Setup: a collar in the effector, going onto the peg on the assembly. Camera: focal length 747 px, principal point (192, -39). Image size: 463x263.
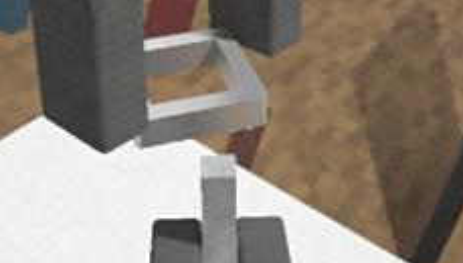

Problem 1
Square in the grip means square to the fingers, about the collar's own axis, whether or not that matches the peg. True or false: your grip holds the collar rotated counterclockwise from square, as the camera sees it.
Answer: False

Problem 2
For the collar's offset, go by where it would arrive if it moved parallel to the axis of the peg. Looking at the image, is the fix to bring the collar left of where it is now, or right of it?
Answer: The fix is to bring it right.

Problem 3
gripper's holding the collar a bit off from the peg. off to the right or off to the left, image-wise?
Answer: to the left

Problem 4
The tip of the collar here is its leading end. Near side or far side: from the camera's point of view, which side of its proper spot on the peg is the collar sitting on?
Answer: Near side

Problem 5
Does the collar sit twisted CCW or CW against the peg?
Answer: It sits twisted 14.8° CCW.

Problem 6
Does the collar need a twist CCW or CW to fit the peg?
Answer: It needs a 14.8° twist CW.

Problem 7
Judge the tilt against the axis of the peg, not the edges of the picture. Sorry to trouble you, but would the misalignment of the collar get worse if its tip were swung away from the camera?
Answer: Yes

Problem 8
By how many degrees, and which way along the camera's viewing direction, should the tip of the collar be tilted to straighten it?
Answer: 5.7° toward the camera

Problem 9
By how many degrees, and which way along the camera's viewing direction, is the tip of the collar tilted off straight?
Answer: 5.7° away from the camera
